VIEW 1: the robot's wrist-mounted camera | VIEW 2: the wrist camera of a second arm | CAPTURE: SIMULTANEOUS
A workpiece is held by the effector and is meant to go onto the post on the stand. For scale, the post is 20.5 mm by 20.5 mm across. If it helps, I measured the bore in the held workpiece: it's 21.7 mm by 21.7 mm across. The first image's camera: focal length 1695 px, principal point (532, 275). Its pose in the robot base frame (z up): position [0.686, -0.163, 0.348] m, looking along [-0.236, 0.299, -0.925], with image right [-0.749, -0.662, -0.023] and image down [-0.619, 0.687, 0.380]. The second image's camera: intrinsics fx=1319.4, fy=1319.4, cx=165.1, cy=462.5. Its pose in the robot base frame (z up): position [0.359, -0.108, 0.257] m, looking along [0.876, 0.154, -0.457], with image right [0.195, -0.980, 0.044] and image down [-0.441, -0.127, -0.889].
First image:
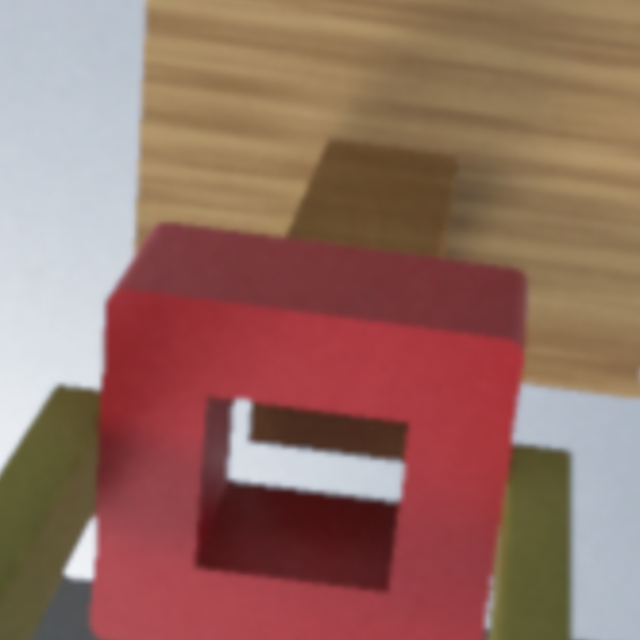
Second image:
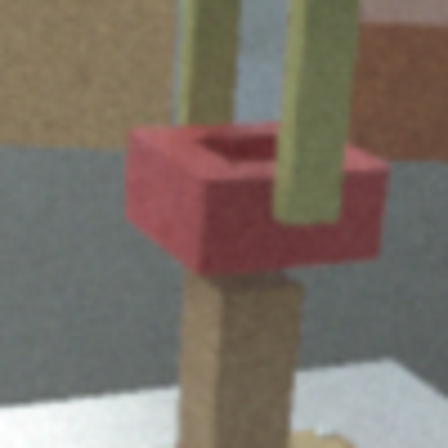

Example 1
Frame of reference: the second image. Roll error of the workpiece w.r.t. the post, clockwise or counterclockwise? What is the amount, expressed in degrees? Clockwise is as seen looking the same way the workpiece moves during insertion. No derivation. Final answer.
0.0°
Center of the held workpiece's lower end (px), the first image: (324, 412)
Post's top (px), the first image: (334, 381)
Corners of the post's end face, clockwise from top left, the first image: (258, 296), (425, 318), (407, 463), (247, 442)
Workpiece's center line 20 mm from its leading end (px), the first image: (299, 495)
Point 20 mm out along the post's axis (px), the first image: (311, 458)
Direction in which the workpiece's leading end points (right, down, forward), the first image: [0.02, -0.38, 0.92]
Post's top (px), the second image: (243, 275)
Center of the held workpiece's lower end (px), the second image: (247, 237)
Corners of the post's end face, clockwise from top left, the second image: (185, 265), (264, 257), (304, 286), (222, 294)
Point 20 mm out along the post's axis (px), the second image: (250, 189)
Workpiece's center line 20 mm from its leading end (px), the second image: (254, 149)
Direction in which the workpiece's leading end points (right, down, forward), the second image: [-0.04, 0.89, 0.46]
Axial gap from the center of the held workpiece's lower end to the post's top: 9.0 mm
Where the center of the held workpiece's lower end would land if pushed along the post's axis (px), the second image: (245, 275)
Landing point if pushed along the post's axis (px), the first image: (334, 379)
